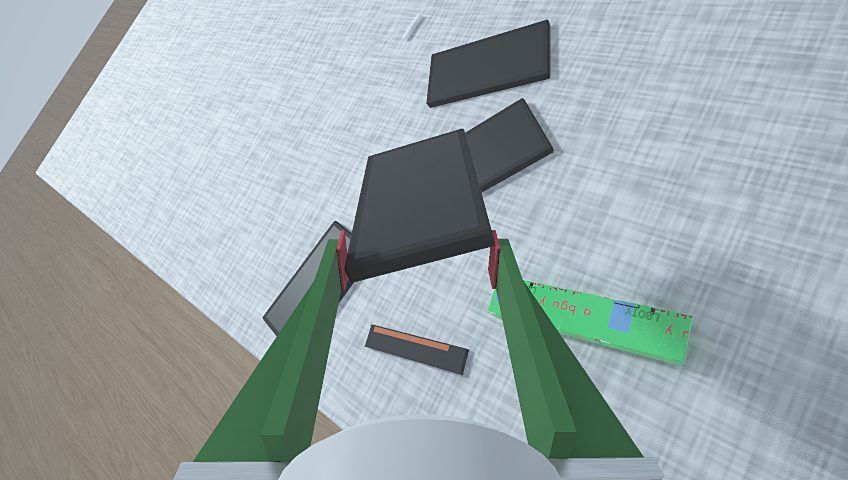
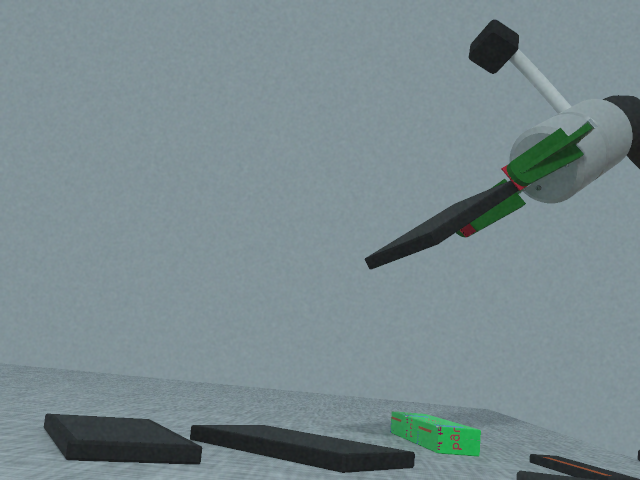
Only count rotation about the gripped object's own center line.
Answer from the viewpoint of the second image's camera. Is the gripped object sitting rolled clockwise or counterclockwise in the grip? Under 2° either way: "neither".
clockwise
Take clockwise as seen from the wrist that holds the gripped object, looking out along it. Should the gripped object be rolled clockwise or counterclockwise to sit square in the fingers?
clockwise
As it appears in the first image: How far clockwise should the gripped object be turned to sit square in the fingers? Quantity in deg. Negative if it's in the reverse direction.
17
